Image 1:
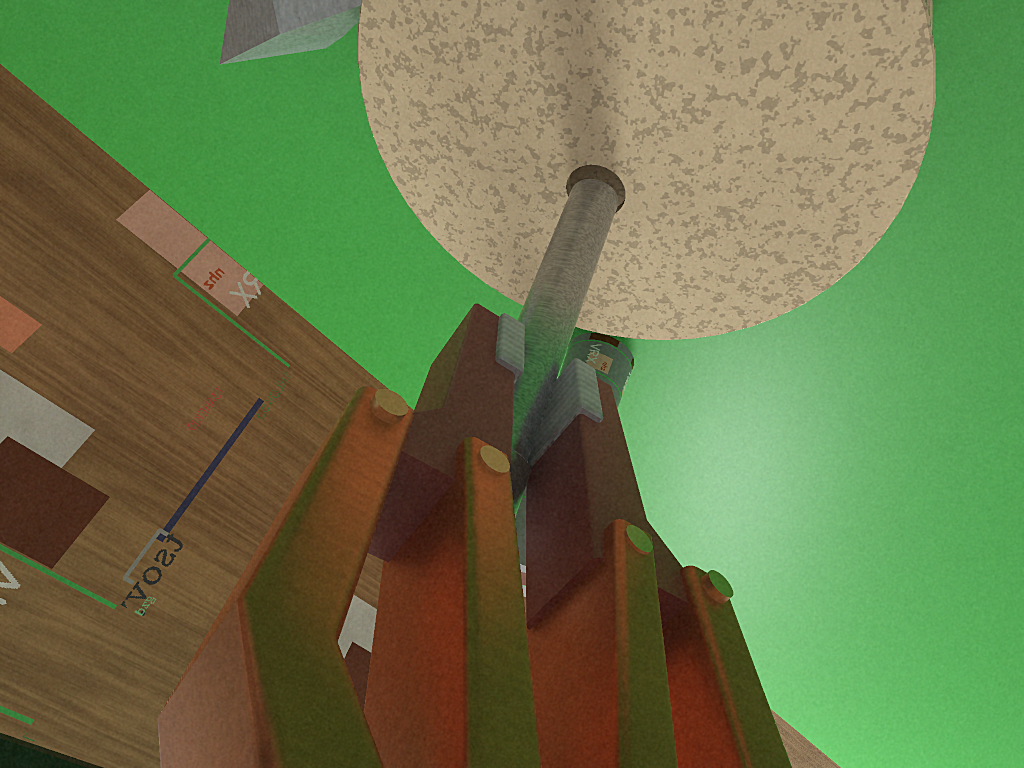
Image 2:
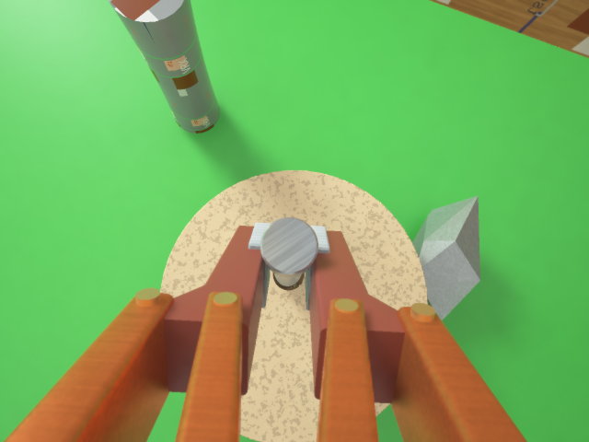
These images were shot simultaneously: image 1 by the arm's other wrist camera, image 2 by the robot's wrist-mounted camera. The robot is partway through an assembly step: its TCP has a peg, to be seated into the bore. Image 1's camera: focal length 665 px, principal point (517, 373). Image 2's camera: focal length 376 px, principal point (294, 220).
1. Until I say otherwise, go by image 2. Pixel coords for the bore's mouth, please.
(288, 274)

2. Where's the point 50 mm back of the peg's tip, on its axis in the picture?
(288, 260)

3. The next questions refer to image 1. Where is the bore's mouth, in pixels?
(595, 191)

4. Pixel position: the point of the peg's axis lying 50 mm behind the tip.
(531, 362)

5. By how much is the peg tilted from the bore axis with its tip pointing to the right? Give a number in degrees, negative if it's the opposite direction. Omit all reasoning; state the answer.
-2.4

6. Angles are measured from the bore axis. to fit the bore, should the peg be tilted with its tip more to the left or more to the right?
right

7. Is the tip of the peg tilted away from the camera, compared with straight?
No

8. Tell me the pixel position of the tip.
(594, 198)

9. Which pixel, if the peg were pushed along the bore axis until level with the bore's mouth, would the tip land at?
(596, 194)

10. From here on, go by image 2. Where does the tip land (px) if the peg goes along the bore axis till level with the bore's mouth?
(287, 273)

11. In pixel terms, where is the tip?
(287, 273)

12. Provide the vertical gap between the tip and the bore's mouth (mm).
1.8 mm

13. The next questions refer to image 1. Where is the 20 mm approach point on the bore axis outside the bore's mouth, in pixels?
(571, 243)

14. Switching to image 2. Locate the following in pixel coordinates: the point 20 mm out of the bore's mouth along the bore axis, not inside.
(291, 273)

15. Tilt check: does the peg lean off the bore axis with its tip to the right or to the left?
Right
